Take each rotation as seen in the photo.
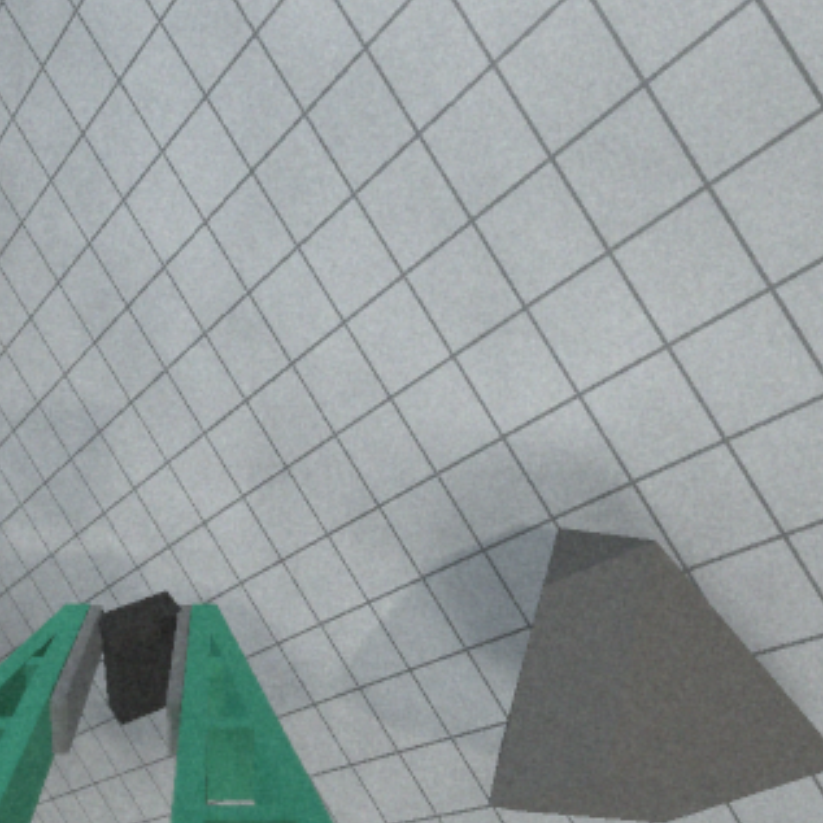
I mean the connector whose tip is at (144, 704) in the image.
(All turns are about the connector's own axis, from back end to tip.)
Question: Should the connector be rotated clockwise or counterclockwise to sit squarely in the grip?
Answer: clockwise
